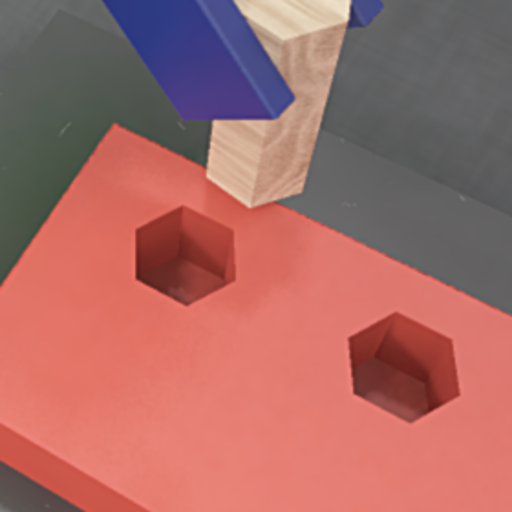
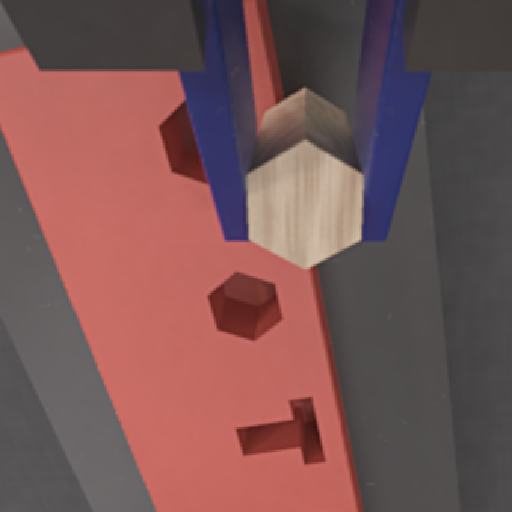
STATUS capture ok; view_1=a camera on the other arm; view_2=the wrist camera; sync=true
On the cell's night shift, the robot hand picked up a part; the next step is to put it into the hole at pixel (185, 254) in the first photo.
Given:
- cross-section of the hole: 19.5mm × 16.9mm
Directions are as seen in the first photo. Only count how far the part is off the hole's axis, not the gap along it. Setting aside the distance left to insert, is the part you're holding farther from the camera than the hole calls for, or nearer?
Farther
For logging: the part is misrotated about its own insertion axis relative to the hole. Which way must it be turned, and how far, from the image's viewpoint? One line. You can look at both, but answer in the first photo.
counterclockwise 11 degrees
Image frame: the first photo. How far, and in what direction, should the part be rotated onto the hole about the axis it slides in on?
11 degrees counterclockwise
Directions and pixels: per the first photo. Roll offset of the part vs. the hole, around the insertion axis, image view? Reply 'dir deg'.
cw 11
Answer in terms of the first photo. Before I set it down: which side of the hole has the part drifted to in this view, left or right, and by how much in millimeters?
Right, 10 millimeters
